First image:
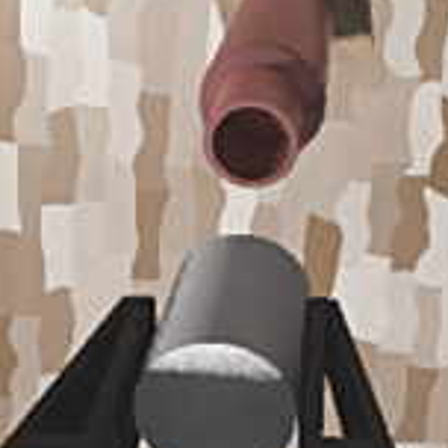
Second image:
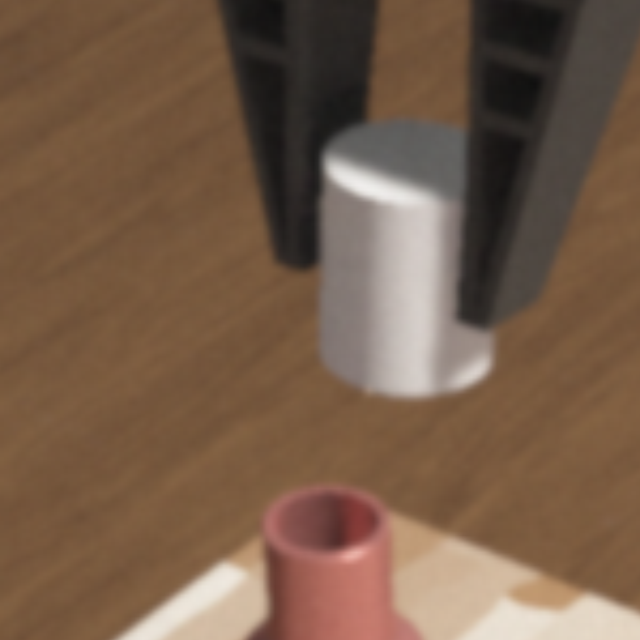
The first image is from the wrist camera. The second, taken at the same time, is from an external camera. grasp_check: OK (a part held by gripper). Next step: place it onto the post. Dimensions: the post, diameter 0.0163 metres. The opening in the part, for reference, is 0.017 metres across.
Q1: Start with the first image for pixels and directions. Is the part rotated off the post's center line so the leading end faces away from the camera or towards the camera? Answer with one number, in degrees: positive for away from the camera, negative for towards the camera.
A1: -4.3
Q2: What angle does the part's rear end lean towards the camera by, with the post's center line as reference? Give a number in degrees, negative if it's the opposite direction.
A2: -4.3
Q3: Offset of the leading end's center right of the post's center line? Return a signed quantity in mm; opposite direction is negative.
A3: 4.4
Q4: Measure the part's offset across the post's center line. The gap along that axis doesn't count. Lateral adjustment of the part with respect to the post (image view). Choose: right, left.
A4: Left
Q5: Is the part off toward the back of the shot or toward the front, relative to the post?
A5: Toward the back
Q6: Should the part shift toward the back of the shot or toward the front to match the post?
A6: Toward the front
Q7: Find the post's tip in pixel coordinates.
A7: (251, 144)
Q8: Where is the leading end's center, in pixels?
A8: (243, 293)
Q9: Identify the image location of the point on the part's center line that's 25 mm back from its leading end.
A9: (218, 400)
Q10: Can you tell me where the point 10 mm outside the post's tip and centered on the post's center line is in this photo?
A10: (244, 167)
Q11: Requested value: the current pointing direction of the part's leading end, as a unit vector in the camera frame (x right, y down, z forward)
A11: [0.01, -0.34, 0.94]
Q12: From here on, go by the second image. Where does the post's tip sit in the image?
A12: (326, 521)
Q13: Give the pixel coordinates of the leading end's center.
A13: (405, 353)
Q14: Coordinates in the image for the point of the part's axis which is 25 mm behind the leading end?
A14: (412, 179)
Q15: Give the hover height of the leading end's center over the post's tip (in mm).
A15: 14.3 mm
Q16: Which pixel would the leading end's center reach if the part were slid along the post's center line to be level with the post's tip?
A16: (409, 446)
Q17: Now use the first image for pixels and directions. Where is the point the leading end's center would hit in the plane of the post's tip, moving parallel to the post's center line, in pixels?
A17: (252, 250)
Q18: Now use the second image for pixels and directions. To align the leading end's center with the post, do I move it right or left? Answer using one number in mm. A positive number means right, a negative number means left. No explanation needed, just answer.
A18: -11.0
